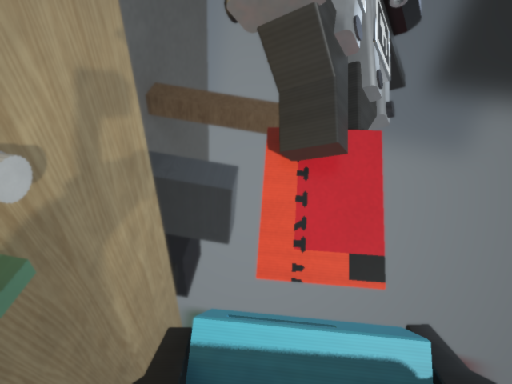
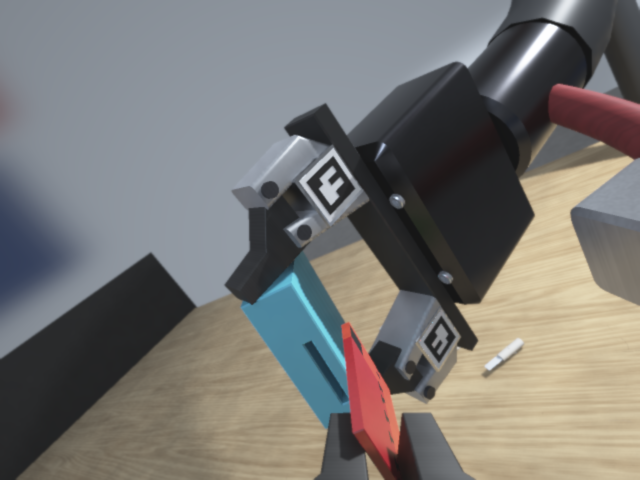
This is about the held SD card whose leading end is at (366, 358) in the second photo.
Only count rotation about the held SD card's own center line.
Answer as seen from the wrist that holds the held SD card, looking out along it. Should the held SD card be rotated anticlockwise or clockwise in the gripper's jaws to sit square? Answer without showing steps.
clockwise

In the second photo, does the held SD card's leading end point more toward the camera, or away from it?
away

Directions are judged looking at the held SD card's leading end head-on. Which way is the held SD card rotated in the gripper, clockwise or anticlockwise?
clockwise

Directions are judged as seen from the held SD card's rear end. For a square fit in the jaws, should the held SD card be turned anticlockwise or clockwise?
clockwise

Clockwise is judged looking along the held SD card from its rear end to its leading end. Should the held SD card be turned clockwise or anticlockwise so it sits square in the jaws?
clockwise
